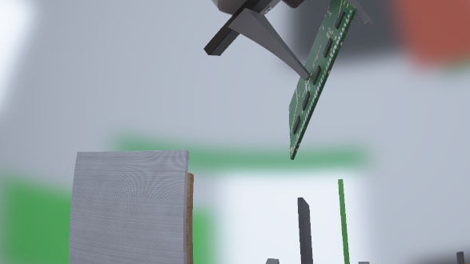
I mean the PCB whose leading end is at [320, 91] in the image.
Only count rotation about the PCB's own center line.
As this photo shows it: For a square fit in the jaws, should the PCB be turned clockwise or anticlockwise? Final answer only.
Clockwise
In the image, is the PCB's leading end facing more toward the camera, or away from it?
Toward
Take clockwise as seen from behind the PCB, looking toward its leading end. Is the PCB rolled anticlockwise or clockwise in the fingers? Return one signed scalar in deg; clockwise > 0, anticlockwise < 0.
25
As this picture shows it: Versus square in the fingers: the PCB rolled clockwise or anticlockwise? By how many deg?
25° anticlockwise
